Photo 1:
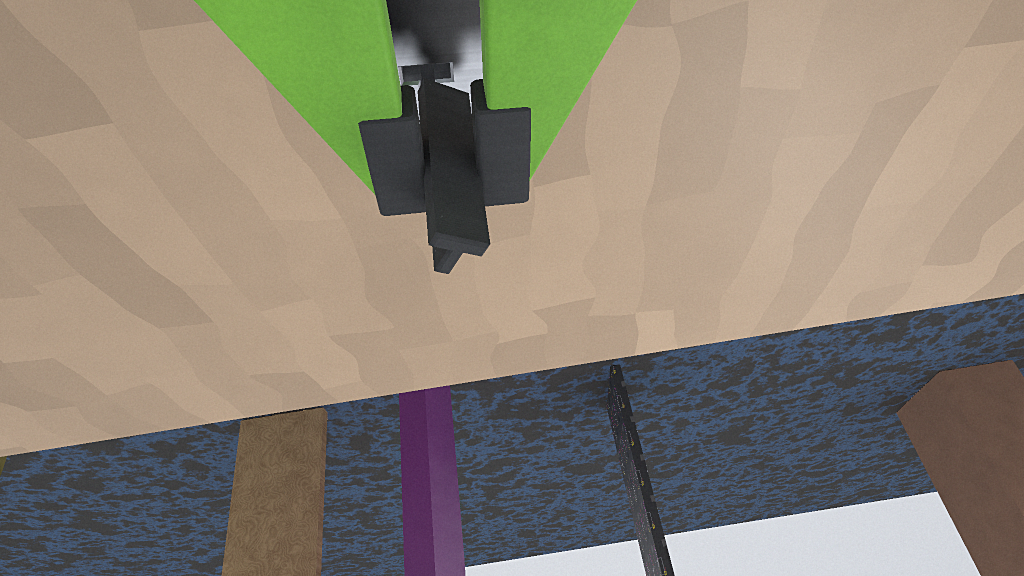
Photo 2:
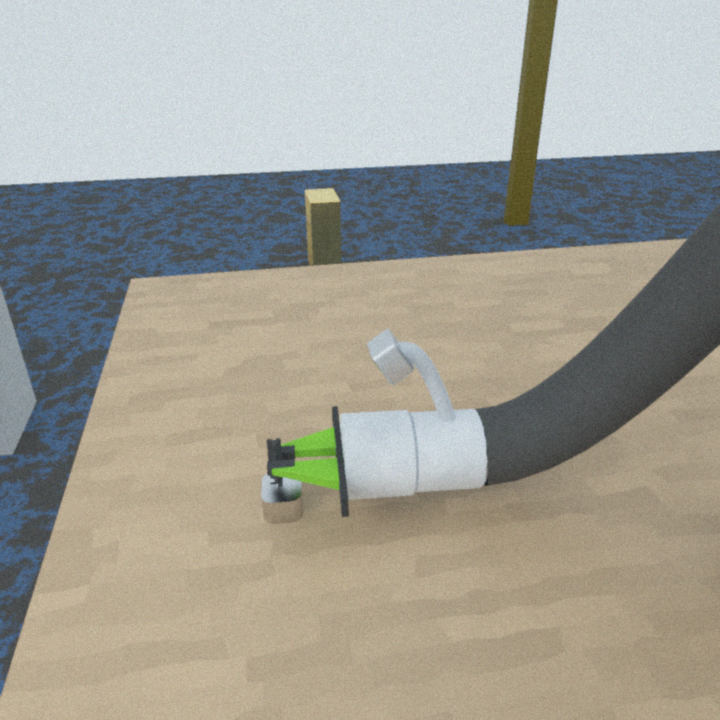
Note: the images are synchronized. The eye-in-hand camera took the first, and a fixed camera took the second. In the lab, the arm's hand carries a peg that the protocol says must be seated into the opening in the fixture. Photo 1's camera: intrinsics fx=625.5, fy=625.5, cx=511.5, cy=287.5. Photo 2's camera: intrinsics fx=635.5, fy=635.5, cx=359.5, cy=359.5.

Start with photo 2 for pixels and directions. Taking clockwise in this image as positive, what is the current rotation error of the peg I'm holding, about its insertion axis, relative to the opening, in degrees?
+27.1°

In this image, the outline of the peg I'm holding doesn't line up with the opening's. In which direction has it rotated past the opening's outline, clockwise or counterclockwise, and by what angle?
Clockwise, 27.1°.

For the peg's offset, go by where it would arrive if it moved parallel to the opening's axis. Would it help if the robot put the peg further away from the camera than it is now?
Yes
